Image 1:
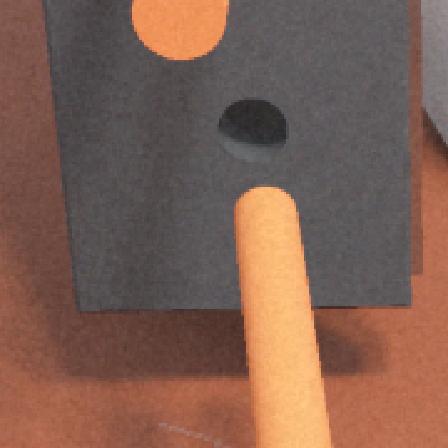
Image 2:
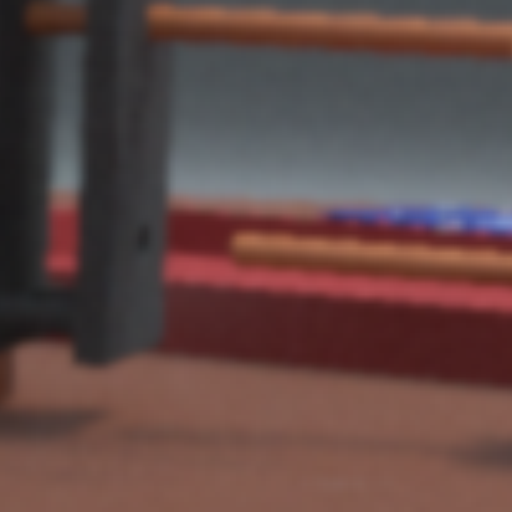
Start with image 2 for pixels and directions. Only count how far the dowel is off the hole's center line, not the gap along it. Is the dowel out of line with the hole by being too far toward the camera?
No

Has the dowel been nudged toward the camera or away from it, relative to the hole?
Away from it

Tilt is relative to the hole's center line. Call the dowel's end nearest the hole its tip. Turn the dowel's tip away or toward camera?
away

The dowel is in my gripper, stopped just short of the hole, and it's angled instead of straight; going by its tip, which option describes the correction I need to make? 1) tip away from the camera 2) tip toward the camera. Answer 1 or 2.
1

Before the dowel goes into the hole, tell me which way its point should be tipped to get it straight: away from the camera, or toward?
Away
